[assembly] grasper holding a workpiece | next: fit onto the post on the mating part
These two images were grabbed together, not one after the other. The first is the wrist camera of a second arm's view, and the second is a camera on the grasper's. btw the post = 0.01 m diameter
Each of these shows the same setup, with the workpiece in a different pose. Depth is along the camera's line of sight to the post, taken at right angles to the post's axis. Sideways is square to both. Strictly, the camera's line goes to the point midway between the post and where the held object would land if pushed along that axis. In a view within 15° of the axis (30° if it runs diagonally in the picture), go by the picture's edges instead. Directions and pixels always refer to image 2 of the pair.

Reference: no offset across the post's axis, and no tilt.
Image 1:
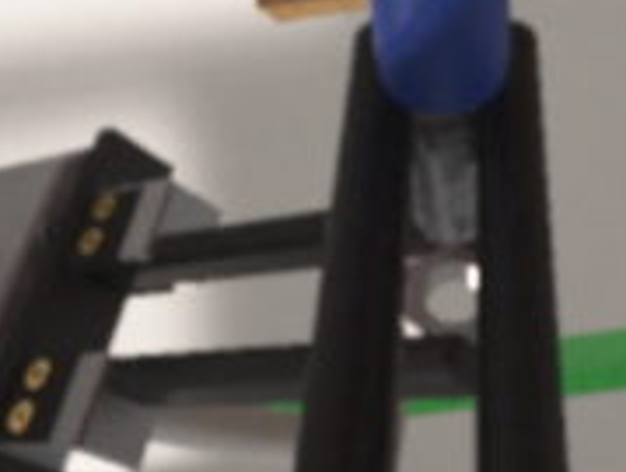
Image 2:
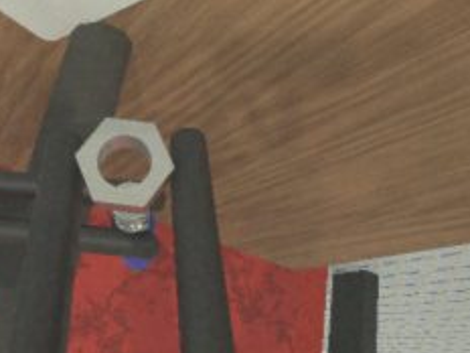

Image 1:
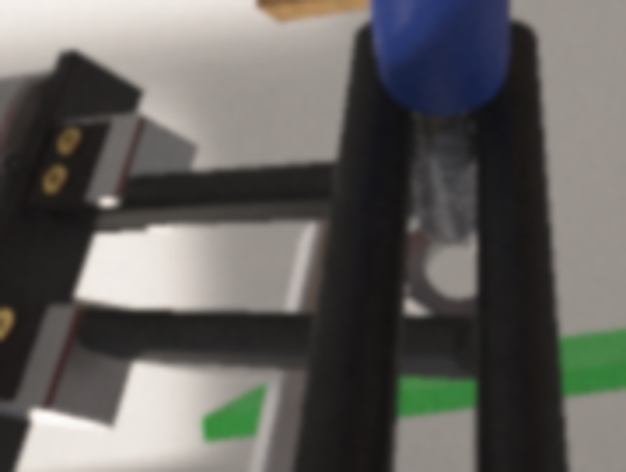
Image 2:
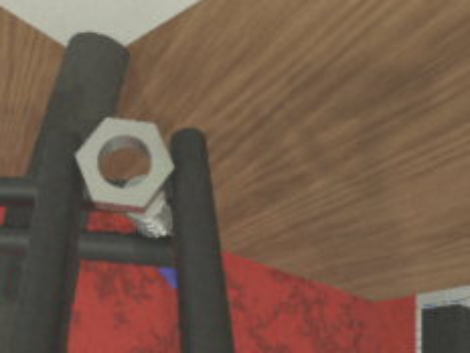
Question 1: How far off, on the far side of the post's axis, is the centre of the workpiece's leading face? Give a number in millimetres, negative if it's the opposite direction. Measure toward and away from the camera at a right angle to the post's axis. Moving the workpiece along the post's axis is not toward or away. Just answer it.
1.8

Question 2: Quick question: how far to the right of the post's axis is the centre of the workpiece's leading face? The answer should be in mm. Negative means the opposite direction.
-0.7

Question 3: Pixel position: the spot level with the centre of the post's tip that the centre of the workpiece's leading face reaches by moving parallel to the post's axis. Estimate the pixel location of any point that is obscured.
(136, 191)

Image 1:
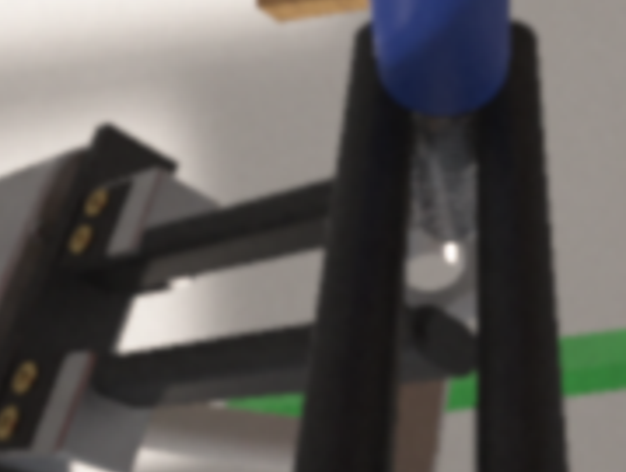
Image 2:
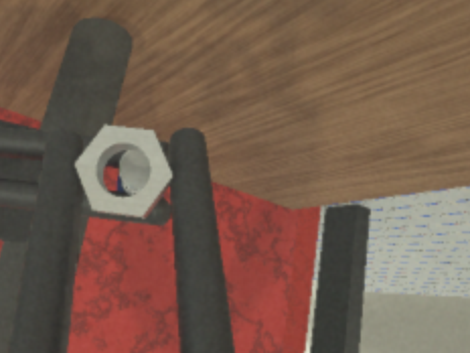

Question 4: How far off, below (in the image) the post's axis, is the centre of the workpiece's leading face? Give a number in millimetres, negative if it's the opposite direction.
2.9

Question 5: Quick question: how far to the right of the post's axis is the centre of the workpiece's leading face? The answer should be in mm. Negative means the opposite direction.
-2.5

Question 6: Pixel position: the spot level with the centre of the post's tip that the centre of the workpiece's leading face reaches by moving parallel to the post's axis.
(129, 180)
